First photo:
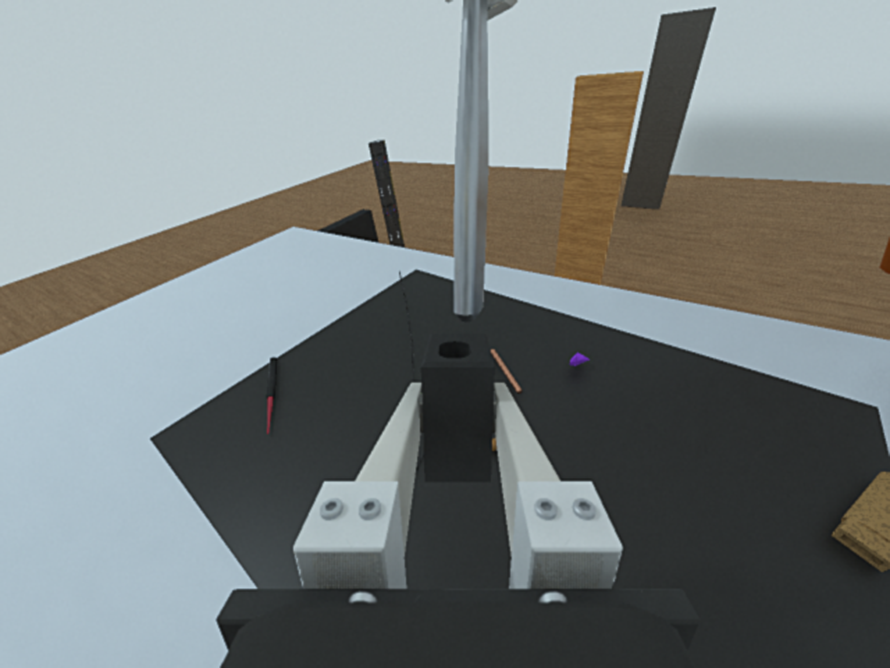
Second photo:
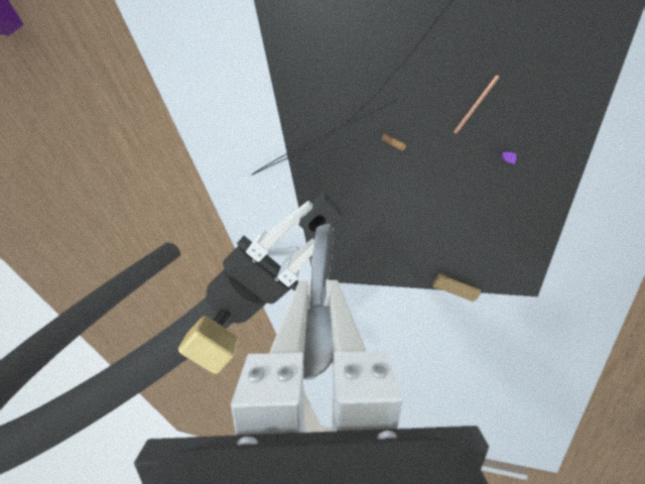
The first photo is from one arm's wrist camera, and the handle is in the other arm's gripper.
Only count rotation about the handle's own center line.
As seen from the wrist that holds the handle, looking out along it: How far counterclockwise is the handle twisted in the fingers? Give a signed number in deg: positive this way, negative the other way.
+19
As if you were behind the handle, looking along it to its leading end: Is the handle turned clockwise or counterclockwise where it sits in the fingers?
Counterclockwise
